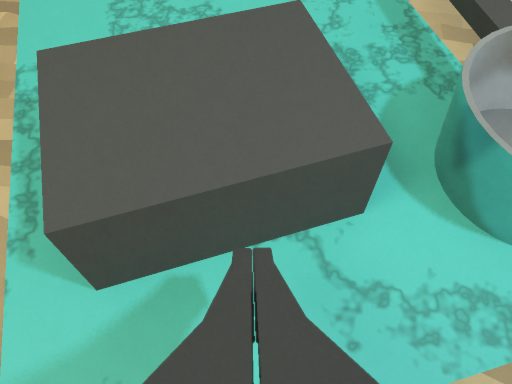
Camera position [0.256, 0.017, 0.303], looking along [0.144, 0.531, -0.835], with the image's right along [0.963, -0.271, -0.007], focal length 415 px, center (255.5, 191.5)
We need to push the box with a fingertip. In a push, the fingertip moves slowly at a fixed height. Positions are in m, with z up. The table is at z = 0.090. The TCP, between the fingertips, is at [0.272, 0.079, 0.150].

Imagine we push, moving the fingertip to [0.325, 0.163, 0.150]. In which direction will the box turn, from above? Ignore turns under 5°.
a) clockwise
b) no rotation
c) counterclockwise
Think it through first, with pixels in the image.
The push goes from [252, 268] to [308, 96].
In the image, it goes mostly up.
The center of mass is at [205, 134]. Projected to the push's height, it's at [199, 99].
The push's line passes right of the center of mass.
Pushing up, right of the center of mass, turns it counterclockwise.
Answer: c

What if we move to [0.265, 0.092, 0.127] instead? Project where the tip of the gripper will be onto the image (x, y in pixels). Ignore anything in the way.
[232, 267]

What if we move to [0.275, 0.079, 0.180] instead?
[260, 229]

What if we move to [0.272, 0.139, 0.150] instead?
[218, 153]

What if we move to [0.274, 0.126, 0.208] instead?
[220, 72]

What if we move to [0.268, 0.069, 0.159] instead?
[250, 287]

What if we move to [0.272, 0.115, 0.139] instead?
[232, 207]
